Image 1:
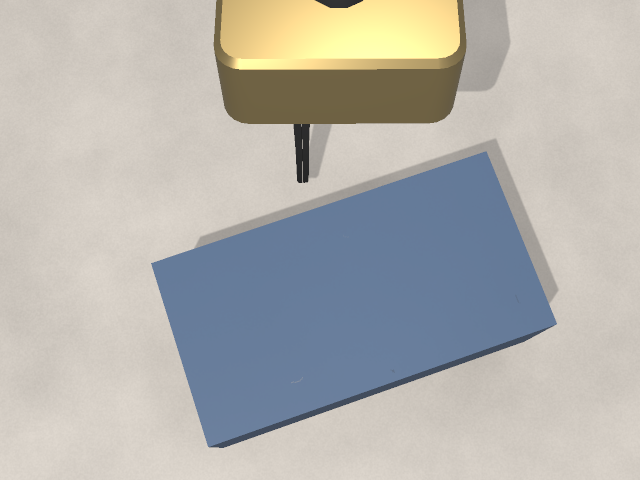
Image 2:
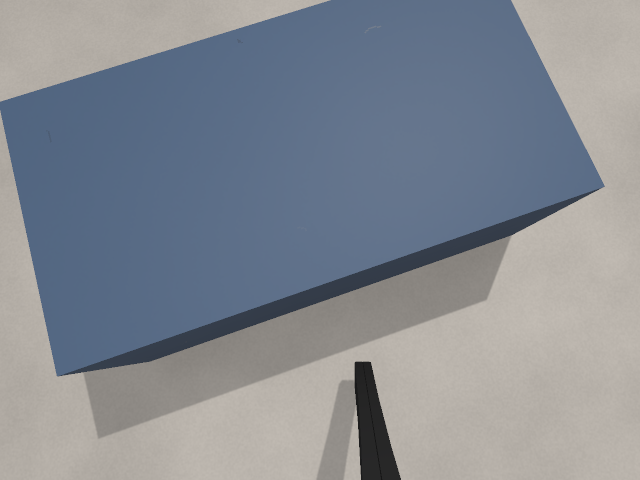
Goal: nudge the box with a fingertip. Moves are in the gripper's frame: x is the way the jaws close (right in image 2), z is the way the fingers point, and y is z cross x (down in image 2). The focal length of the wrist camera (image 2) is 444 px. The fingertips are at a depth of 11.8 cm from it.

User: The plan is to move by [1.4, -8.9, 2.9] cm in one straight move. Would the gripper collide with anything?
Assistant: Yes.

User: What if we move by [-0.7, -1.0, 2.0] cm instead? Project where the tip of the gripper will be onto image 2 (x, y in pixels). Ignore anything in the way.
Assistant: [332, 301]

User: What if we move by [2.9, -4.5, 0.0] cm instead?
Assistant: [489, 201]

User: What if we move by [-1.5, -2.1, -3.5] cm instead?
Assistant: [295, 383]

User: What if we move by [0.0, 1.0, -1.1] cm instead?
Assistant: [365, 430]
